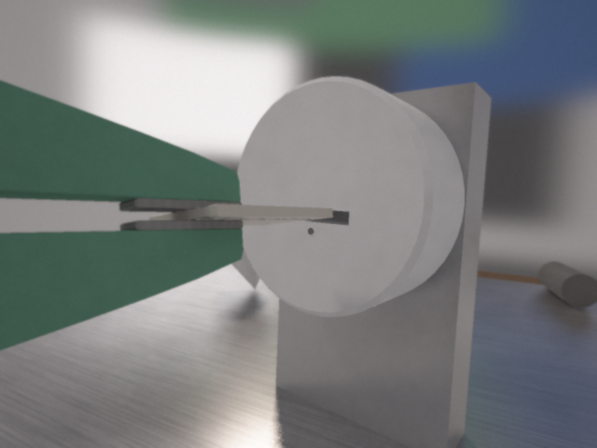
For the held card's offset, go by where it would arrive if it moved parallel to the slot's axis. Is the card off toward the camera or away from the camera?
toward the camera
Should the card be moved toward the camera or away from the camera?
away from the camera
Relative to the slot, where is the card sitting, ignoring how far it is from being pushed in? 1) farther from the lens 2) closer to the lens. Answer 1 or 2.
2
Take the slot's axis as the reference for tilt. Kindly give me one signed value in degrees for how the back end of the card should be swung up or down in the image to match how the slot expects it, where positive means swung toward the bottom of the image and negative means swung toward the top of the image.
+2°
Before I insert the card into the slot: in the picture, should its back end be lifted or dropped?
Dropped
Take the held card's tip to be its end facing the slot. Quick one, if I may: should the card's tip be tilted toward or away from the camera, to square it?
Away
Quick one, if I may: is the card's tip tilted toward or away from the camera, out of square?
Toward
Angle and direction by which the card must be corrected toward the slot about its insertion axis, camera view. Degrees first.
9° clockwise
